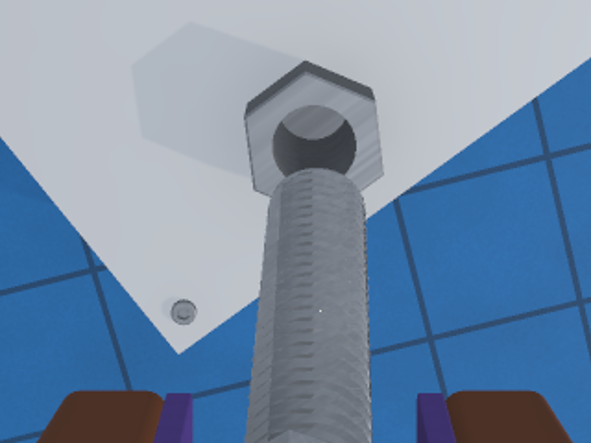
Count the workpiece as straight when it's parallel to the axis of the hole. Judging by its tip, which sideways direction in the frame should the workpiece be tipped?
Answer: Left

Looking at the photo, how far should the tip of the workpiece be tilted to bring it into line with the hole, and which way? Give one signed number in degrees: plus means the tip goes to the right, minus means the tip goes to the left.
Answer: -2°

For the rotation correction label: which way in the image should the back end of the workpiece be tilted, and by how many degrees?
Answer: Right, 2°

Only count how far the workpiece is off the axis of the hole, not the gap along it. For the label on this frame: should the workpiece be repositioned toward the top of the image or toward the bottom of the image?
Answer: Bottom

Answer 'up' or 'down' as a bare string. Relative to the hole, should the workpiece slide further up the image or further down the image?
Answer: down

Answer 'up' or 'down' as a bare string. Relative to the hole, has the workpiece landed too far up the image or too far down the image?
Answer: up

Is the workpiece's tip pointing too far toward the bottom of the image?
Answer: No

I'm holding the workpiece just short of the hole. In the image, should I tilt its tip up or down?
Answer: Down

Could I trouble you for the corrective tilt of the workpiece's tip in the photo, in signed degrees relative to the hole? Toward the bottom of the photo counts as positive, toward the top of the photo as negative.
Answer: +16°
